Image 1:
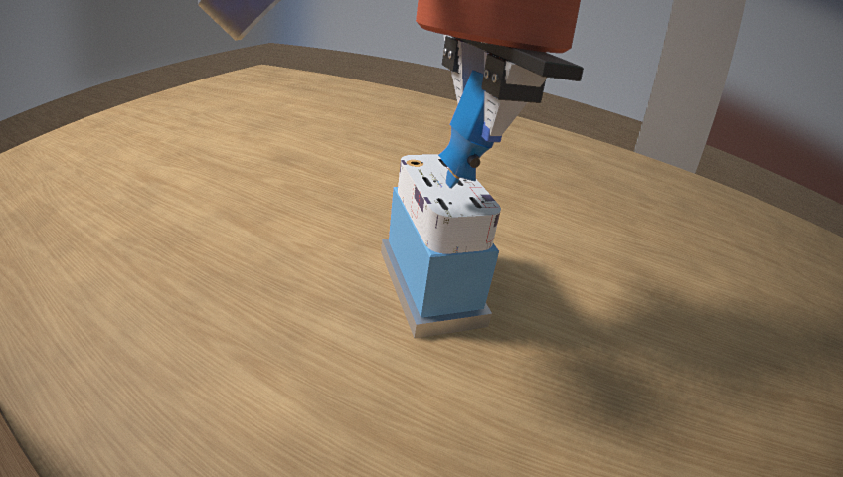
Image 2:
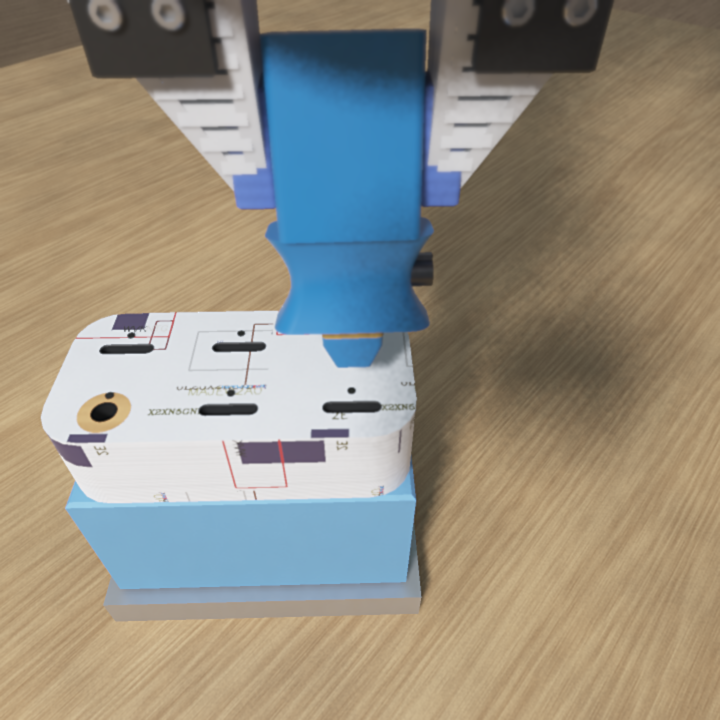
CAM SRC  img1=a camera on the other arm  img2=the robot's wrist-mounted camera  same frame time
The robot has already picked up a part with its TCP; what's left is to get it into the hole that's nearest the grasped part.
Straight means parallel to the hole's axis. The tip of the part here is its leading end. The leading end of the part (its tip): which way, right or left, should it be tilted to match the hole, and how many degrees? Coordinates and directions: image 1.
Right, 14°
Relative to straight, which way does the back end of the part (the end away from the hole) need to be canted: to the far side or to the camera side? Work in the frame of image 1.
Camera side
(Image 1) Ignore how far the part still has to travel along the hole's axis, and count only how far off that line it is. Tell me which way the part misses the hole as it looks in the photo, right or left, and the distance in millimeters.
Right, 1.7 millimeters
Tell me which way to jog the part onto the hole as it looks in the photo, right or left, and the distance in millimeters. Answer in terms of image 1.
Left, 1.7 millimeters
